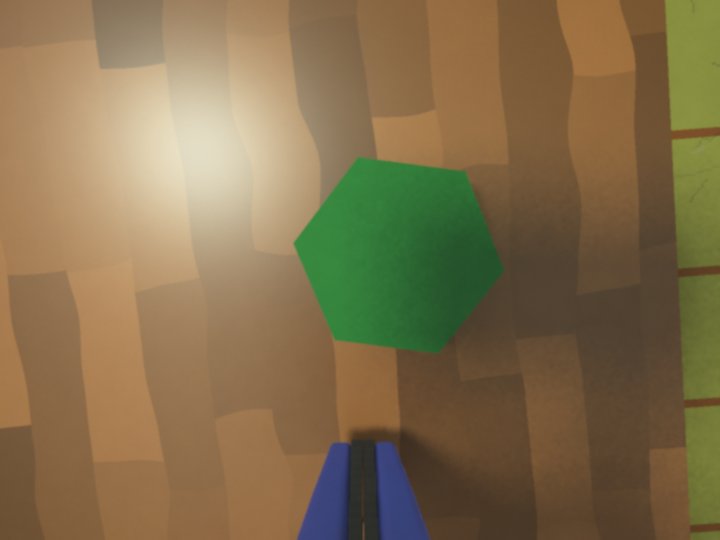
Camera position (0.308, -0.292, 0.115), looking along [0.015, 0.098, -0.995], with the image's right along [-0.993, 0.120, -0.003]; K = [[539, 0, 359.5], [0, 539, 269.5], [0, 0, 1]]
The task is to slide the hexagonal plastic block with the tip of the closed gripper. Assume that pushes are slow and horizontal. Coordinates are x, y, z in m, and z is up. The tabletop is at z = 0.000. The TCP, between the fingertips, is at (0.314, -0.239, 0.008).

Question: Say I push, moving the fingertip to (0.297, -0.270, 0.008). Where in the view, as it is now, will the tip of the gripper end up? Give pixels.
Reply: (425, 320)

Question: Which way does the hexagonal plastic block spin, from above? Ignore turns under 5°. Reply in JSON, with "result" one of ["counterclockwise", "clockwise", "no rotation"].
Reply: {"result": "counterclockwise"}
